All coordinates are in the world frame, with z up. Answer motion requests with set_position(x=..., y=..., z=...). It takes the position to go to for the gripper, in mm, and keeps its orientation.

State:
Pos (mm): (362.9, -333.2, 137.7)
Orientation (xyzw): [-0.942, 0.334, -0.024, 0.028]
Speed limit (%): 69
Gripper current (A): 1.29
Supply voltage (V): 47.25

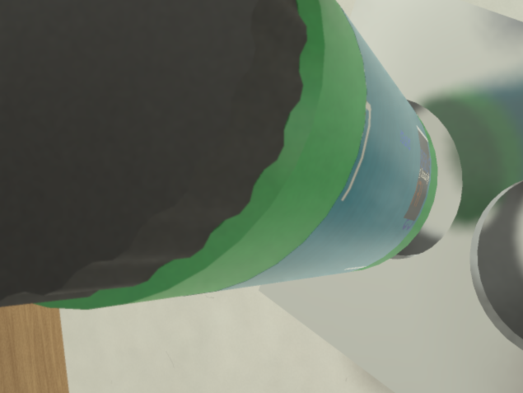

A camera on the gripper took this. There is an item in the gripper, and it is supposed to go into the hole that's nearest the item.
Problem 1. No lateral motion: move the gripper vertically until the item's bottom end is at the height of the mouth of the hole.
set_position(x=362.9, y=-333.2, z=104.4)
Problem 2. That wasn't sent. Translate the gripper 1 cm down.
set_position(x=362.9, y=-333.2, z=127.7)
